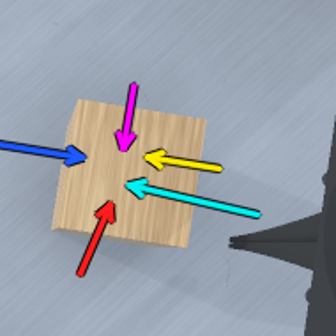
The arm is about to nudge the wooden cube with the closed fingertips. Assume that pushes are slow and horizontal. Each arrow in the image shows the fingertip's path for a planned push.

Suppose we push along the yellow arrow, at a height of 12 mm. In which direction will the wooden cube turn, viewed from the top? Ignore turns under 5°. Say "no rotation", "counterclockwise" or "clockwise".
counterclockwise
